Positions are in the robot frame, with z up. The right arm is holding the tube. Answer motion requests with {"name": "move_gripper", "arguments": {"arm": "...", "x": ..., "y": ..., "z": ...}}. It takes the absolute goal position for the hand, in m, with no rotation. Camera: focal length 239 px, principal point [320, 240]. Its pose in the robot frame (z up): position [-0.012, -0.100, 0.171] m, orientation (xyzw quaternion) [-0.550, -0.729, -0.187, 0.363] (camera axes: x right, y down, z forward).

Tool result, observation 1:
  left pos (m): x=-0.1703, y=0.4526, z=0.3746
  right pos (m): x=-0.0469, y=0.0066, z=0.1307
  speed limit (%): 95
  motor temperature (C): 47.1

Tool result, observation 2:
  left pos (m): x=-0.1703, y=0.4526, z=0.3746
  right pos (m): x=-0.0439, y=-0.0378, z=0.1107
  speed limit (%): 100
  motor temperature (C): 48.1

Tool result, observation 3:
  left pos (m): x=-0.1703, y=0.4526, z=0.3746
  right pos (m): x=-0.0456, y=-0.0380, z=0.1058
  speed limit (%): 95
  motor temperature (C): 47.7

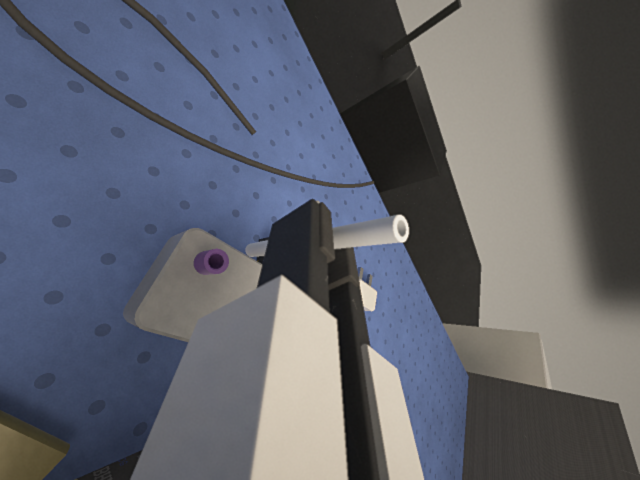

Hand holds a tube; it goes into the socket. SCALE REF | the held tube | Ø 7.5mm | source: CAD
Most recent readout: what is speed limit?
95%
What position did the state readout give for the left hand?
x=-0.1703, y=0.4526, z=0.3746
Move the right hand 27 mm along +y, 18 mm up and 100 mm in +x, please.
{"name": "move_gripper", "arguments": {"arm": "right", "x": 0.0544, "y": -0.0110, "z": 0.1238}}
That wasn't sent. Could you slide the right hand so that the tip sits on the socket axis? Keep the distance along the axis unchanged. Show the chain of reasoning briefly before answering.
Now at x=-0.0456, y=-0.0380, z=0.1058
Move by x=0.0096, y=-0.0137, z=0.0000
x: -0.0456 + 0.0096 = -0.0360
y: -0.0380 - 0.0137 = -0.0517
z: 0.1058 + 0.0000 = 0.1058
=> {"name": "move_gripper", "arguments": {"arm": "right", "x": -0.0360, "y": -0.0517, "z": 0.1058}}
